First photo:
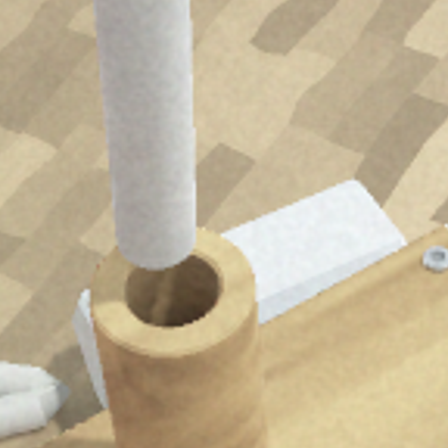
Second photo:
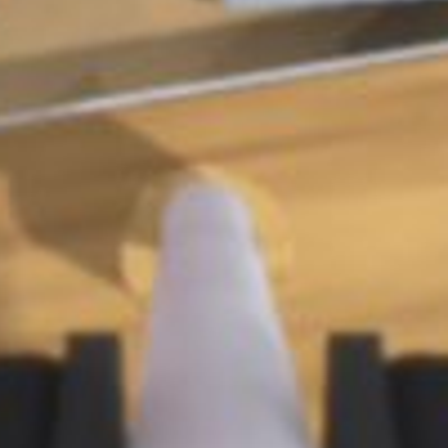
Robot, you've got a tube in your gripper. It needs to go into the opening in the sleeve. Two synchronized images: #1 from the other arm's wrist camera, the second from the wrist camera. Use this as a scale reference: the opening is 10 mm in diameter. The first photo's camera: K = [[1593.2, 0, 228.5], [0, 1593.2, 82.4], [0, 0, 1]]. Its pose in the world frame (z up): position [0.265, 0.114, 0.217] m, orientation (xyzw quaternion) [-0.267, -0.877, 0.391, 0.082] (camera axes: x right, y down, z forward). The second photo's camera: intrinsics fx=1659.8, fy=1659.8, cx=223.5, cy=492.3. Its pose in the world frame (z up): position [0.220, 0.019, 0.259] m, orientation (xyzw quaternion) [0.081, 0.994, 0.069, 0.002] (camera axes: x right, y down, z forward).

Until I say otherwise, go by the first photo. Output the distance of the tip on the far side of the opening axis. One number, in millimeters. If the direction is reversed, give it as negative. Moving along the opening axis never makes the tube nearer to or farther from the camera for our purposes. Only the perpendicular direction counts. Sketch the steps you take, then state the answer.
Tip at (156, 235), opening at (171, 286)
Gap along the axis ≈ 4.9 mm
Pushed straight in, it lands at (160, 266)
Its miss has a component of 21.4 px farther from the camera
Scale that way ≈ 7.42 px/mm
Offset = 21.4 / 7.42 = 2.9 mm
Answer: 2.9
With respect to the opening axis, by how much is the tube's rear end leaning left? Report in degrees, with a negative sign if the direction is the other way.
-3
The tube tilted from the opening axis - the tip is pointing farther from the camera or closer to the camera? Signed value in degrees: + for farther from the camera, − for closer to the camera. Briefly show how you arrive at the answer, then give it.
If it were straight, the tube would be seen about 42° from end-on
It's seen about 35° from end-on
Its rear end leans 42 - 35 = 7° closer to the camera, so its tip points farther from the camera
Answer: 7
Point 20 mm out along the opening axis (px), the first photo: (152, 149)
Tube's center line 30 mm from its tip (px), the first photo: (143, 39)
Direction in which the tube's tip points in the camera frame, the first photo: [0.00, 0.64, 0.77]
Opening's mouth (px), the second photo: (205, 253)
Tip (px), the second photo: (205, 222)
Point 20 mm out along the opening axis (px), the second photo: (204, 252)
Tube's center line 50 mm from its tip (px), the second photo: (210, 306)
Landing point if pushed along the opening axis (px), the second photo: (205, 223)
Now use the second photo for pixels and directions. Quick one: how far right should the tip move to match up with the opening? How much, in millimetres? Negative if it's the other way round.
0.0
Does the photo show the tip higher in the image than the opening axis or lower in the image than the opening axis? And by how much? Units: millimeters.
Higher, 3.0 mm
